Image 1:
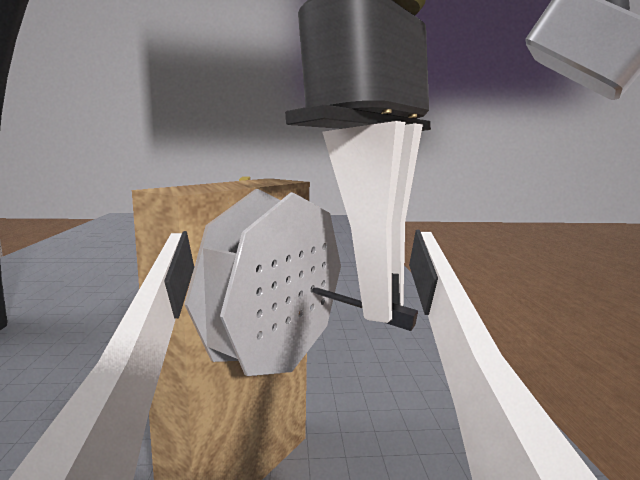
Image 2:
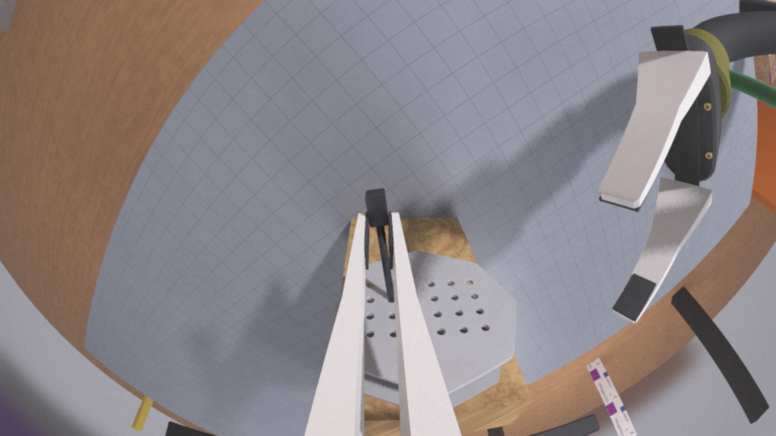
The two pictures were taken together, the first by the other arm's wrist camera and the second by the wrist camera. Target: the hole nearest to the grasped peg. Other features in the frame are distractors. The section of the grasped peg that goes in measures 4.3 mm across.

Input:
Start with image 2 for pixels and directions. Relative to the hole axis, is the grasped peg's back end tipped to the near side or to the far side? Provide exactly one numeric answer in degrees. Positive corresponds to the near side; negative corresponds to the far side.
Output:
-5.9
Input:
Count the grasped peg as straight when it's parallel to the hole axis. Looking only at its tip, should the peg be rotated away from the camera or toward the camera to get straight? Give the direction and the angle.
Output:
Away from the camera, 5.9°
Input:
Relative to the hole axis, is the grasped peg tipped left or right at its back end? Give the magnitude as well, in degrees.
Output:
7.9° left
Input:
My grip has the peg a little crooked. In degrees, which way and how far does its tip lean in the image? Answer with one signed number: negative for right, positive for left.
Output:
-7.9°
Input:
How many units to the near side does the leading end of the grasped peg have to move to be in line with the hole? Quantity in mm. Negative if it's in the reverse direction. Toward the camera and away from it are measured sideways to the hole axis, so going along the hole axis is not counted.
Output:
1
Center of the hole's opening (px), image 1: [312, 288]
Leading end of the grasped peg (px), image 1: [313, 289]
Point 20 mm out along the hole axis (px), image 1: [340, 295]
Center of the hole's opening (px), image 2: [391, 299]
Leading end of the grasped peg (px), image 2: [391, 298]
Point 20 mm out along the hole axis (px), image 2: [392, 273]
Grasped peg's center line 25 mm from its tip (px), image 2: [385, 262]
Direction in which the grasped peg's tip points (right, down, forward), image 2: [0.12, 0.91, 0.40]
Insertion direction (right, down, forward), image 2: [-0.01, 0.87, 0.50]
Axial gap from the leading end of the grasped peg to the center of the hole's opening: 0 mm
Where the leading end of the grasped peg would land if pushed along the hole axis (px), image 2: [391, 299]
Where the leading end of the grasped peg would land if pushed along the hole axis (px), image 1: [312, 289]
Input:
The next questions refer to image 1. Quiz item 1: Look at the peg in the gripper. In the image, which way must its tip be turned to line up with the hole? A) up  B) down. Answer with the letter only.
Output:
B
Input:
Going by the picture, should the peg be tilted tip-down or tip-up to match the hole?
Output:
tip-down
